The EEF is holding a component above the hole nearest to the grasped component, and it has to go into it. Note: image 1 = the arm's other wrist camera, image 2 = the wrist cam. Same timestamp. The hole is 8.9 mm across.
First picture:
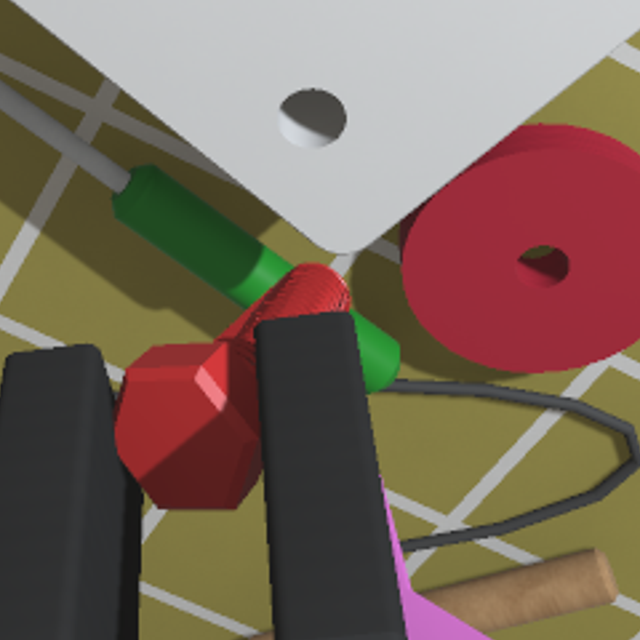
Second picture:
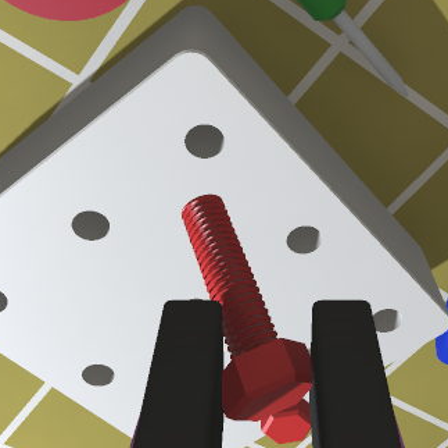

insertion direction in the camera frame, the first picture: [0.09, -0.46, 0.88]

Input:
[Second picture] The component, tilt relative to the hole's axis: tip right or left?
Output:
left

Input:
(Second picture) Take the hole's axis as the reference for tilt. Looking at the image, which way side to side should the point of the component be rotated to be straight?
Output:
Right
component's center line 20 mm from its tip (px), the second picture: (240, 309)
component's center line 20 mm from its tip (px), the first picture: (244, 371)

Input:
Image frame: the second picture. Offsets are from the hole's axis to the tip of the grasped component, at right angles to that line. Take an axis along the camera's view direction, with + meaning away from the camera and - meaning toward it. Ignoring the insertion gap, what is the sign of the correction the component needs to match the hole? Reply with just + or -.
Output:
+

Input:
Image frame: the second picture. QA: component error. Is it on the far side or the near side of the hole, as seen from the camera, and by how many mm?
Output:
Near side, 4.5 mm
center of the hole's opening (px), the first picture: (311, 118)
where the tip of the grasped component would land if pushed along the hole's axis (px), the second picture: (204, 124)
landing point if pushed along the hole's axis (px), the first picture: (314, 148)
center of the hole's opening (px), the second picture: (204, 141)
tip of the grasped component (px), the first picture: (316, 295)
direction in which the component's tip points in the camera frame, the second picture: [-0.37, -0.69, 0.62]
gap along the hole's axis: 29.7 mm

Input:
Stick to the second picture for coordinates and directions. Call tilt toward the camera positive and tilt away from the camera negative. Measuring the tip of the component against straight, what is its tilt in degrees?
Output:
+18°
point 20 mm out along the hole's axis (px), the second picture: (202, 195)
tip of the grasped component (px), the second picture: (201, 207)
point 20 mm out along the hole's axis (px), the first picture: (312, 209)
